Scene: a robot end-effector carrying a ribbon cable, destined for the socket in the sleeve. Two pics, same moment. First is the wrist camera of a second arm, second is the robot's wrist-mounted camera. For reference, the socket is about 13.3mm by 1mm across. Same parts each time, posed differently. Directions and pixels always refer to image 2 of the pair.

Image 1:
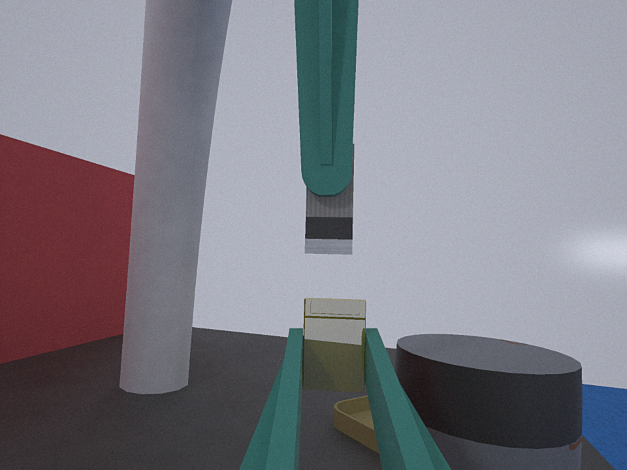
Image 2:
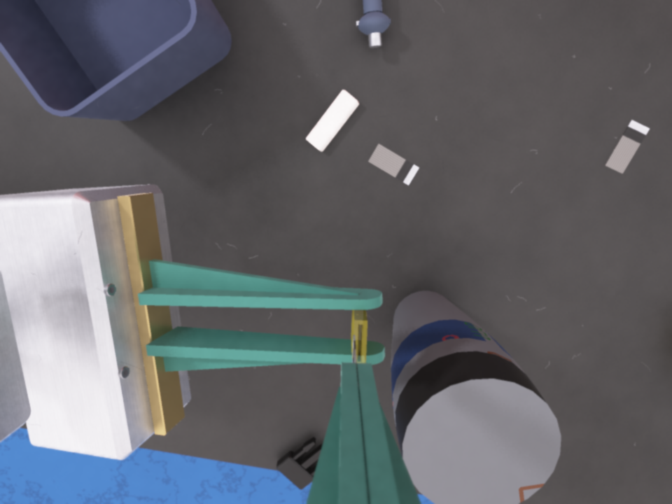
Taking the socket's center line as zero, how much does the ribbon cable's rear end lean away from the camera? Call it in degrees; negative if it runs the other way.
0

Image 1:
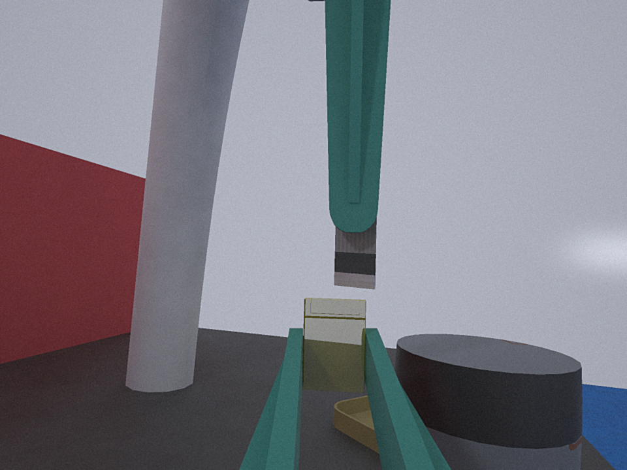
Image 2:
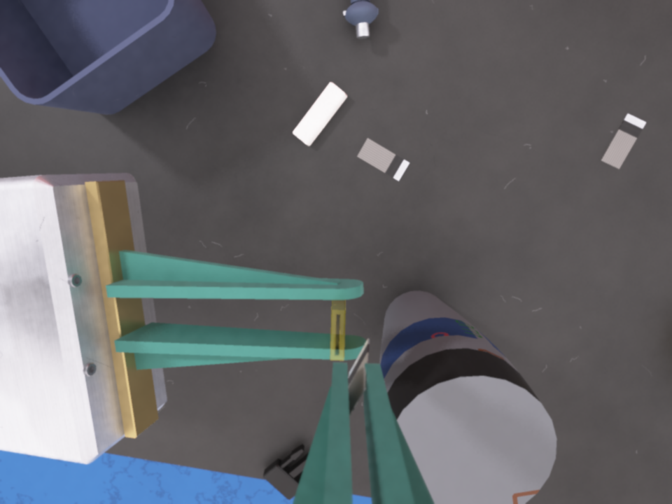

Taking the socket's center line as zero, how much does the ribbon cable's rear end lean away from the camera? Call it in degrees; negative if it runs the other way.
0

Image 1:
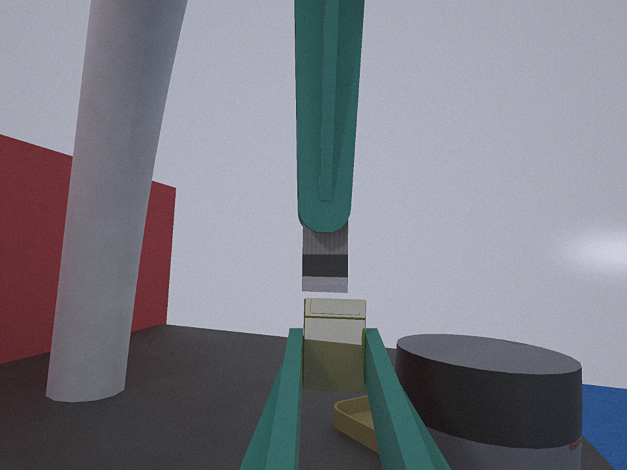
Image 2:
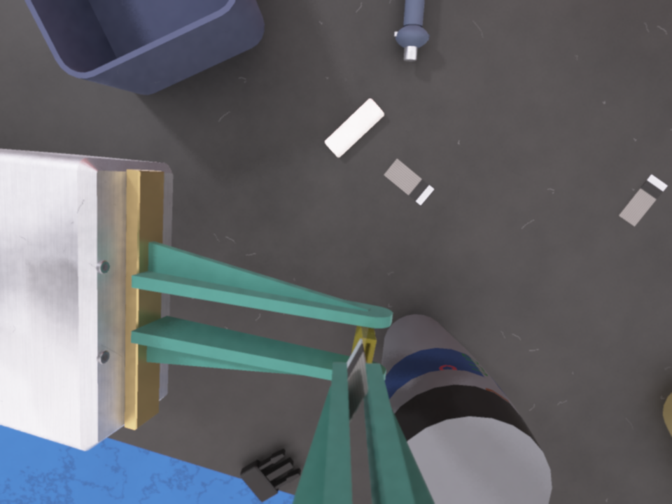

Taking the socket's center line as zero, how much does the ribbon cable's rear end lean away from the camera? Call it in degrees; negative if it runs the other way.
0

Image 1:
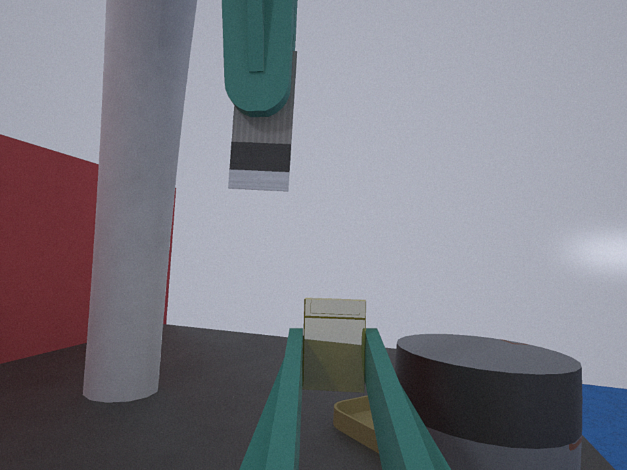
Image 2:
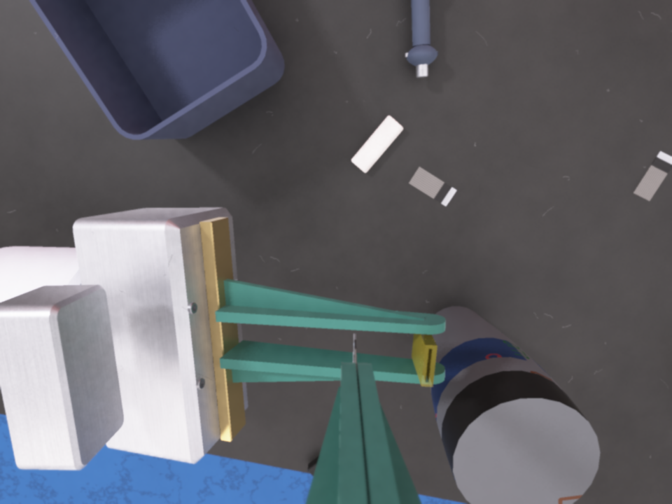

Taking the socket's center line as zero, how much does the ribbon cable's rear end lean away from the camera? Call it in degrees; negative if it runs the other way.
2
